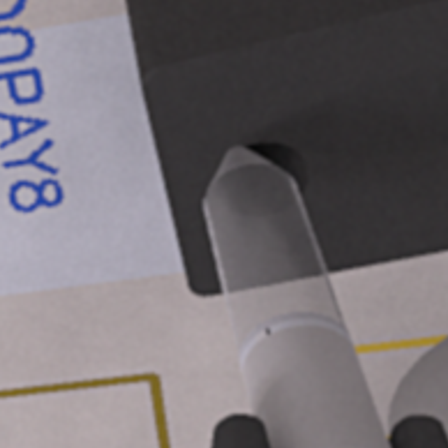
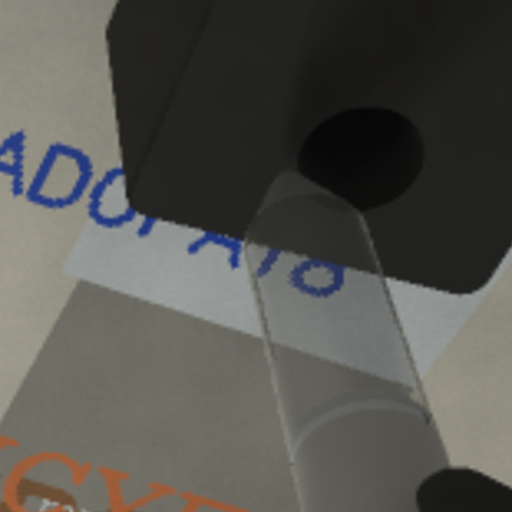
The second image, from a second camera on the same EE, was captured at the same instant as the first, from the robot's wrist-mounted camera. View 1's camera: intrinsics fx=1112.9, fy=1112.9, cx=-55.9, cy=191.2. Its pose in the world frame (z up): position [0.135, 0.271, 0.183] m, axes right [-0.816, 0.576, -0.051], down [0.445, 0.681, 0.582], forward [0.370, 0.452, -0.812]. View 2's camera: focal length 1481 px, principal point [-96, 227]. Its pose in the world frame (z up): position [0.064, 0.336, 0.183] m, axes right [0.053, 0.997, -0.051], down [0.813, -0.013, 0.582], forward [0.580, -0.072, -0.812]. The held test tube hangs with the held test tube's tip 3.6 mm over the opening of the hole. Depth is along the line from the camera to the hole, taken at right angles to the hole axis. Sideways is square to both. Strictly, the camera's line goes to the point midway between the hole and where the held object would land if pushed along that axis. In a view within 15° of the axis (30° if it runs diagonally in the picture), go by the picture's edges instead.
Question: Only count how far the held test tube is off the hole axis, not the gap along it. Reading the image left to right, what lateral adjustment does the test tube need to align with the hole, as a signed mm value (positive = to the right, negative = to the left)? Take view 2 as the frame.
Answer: +8.2 mm
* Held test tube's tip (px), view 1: [237, 155]
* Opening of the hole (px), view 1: [261, 180]
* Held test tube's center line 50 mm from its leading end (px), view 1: [310, 403]
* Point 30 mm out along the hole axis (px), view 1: [302, 309]
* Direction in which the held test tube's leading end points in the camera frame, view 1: [0.05, -0.58, 0.81]
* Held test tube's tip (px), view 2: [287, 182]
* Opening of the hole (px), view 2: [360, 160]
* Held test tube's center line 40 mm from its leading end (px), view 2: [358, 430]
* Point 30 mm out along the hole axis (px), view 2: [422, 329]
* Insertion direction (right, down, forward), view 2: [0.05, -0.58, 0.81]
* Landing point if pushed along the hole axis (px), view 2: [282, 165]
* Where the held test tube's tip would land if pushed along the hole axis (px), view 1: [233, 142]
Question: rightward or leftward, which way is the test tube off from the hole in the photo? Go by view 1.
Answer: leftward
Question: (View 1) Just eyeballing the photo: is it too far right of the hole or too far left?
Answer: It's too far left.
